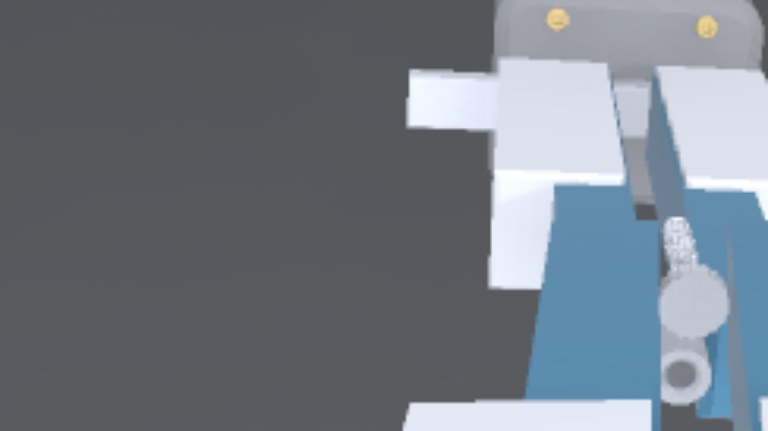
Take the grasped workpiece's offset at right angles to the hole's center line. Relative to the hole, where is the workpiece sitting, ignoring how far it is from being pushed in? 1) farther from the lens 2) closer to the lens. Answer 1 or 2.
2
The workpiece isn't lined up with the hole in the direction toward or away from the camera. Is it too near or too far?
Too near
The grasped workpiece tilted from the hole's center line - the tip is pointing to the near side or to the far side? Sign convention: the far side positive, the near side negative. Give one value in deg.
0
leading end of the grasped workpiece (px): (676, 228)
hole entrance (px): (681, 377)
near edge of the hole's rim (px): (678, 364)
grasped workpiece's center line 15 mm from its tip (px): (686, 272)
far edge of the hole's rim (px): (684, 391)
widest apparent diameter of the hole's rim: 32 px
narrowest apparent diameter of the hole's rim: 28 px
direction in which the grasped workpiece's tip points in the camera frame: [-0.10, -0.36, 0.93]
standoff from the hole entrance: 0.0009 m
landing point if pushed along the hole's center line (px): (675, 226)
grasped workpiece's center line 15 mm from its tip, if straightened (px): (686, 272)
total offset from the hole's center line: 0.0250 m
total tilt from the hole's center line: 0°
